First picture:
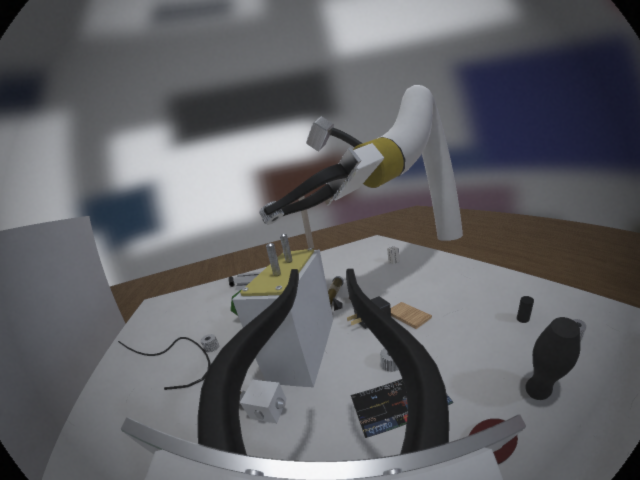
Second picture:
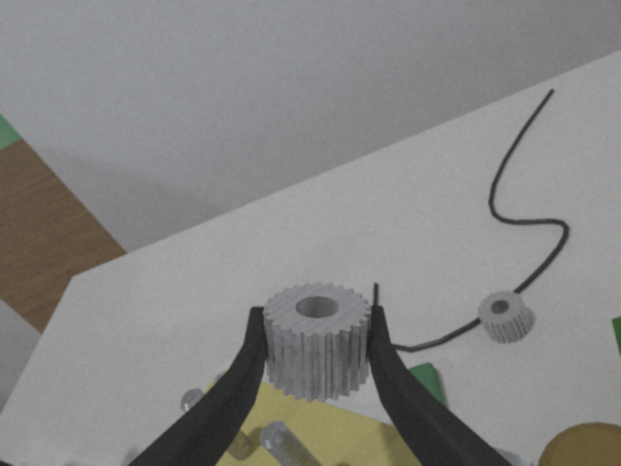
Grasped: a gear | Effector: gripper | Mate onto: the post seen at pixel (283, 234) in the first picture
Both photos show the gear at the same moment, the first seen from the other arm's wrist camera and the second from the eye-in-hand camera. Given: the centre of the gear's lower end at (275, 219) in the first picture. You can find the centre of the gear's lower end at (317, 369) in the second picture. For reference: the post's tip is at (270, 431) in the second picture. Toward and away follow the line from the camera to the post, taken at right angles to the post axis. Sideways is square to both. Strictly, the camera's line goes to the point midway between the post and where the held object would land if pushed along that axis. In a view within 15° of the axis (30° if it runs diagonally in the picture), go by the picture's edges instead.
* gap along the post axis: 16.6 mm

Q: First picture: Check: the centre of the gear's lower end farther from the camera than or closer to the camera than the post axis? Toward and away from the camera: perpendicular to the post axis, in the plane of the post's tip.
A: farther
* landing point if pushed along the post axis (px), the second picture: (345, 405)
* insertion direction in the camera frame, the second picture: [0.46, 0.71, 0.54]
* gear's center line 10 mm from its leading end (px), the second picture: (317, 335)

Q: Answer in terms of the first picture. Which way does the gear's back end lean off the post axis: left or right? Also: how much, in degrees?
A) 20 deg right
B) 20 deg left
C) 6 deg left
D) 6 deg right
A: B

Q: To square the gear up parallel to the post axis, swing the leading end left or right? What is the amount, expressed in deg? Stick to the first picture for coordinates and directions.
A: 20 deg left
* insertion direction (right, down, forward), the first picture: [0.18, 0.96, 0.23]
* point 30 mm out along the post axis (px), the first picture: (277, 208)
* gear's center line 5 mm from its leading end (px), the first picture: (273, 215)

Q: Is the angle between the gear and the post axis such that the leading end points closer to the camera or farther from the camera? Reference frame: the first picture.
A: closer

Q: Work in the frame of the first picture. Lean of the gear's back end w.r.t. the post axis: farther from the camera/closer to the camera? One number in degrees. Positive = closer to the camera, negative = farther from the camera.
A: -23
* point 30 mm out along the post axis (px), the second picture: (210, 367)
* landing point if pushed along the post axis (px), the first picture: (278, 232)

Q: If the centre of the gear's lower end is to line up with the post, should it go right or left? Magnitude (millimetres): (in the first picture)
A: 5.3 mm right

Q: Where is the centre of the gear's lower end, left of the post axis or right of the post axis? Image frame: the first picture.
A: left
